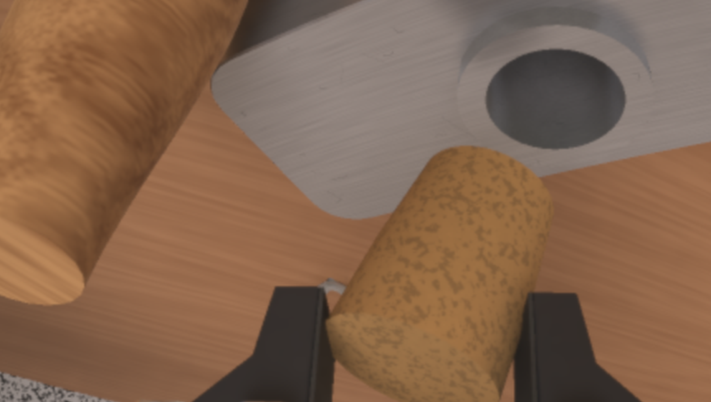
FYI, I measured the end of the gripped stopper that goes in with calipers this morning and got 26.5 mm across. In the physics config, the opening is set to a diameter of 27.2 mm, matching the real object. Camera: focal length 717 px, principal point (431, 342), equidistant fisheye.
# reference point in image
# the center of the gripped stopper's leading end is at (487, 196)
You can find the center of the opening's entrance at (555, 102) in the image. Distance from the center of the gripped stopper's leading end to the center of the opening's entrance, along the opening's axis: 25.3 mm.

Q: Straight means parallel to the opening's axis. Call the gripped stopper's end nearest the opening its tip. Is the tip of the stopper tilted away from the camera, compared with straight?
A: Yes

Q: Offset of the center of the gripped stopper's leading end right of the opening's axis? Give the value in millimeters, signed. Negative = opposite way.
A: -12.3

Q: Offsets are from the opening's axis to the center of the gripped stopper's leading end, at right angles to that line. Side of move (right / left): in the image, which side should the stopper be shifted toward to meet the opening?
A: Right

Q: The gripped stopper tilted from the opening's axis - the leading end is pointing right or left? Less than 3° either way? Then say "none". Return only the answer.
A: right

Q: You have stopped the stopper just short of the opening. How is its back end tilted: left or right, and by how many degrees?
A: Left, 17°

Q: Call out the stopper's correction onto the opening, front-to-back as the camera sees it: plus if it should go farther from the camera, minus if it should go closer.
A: +1.9 mm

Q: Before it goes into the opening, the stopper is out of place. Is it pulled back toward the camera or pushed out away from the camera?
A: Pulled back

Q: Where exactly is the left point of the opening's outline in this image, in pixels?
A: (485, 102)

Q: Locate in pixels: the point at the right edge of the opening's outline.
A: (625, 104)

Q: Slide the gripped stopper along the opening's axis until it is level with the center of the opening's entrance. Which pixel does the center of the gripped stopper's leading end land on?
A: (491, 94)

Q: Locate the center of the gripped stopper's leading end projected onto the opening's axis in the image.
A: (559, 204)

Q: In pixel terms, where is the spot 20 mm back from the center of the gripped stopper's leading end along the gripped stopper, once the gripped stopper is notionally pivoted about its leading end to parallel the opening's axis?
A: (483, 297)
